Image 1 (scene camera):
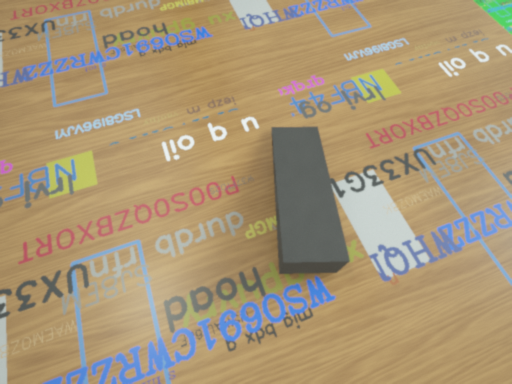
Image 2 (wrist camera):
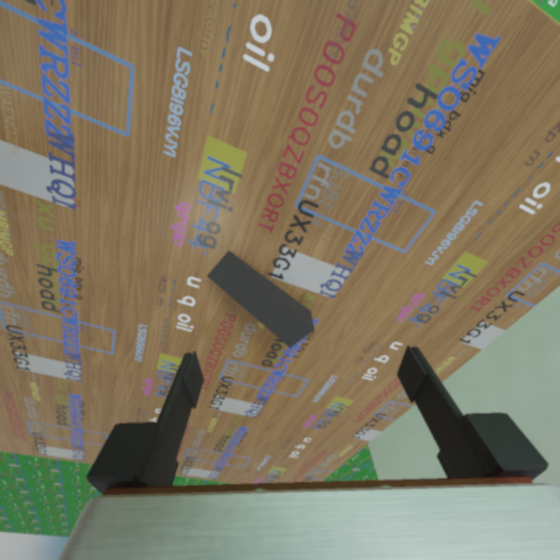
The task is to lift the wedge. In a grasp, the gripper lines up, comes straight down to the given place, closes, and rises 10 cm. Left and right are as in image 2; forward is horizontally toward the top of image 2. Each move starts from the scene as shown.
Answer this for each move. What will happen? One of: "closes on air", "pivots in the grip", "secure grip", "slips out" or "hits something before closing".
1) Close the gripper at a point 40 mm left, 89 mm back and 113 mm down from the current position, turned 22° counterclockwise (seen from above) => hits something before closing
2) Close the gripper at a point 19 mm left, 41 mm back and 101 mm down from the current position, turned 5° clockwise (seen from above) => slips out
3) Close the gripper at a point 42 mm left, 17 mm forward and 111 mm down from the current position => closes on air
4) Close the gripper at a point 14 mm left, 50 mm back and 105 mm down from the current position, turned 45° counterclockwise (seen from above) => secure grip
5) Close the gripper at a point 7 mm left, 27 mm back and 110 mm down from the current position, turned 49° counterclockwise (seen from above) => secure grip
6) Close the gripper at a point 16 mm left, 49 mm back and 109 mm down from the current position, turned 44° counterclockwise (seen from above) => secure grip
